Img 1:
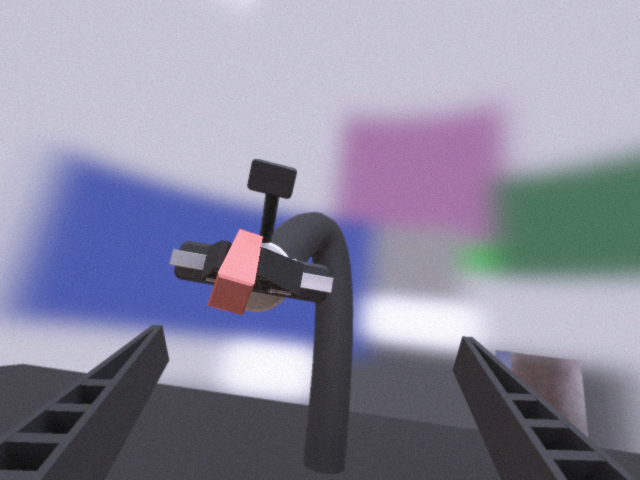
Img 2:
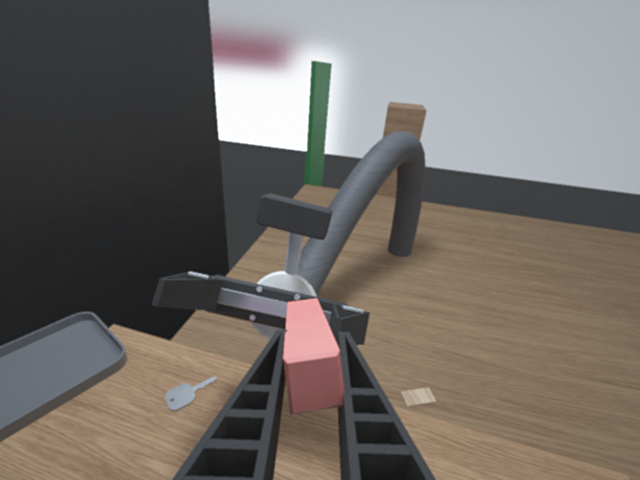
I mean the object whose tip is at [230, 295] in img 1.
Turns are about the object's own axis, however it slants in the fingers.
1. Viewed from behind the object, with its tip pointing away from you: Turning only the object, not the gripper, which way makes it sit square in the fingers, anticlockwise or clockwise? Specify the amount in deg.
clockwise, 9 degrees
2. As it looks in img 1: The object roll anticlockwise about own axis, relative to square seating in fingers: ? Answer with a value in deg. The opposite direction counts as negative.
-9
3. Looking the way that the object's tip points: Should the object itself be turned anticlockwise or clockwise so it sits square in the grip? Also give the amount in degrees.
clockwise, 9 degrees
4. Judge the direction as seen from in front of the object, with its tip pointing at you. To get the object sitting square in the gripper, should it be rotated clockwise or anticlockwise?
anticlockwise
